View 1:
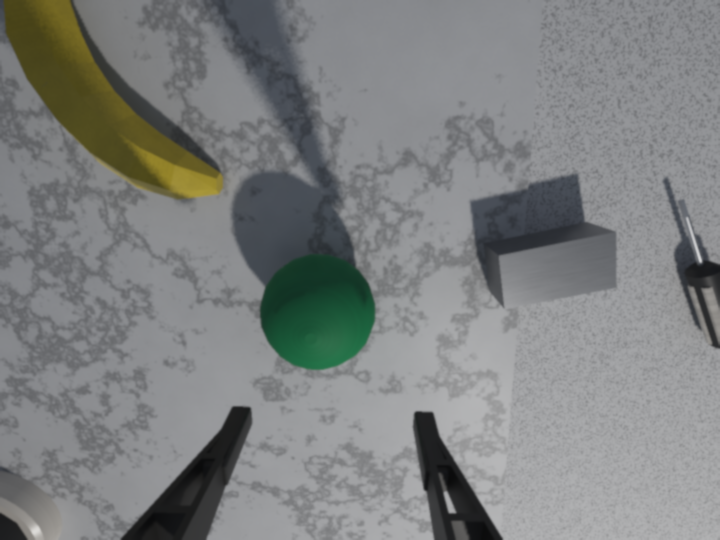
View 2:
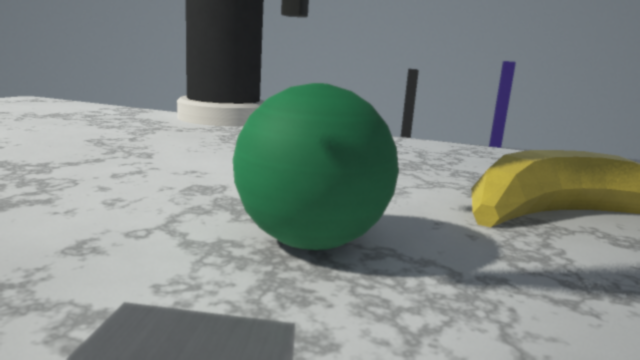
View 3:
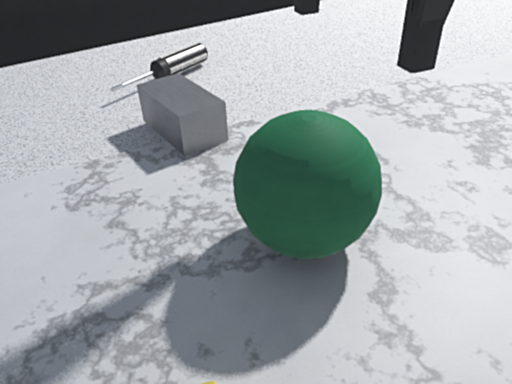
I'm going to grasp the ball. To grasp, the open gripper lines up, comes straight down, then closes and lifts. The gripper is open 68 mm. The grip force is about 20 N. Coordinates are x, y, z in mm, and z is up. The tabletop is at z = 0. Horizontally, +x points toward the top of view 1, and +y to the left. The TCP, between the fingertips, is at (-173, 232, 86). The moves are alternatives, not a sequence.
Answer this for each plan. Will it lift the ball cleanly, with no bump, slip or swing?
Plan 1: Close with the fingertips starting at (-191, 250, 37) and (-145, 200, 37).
No
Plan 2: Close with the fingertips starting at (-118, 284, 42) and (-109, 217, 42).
No
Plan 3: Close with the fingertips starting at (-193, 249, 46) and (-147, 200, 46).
No
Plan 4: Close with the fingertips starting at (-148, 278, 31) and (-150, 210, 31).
Yes
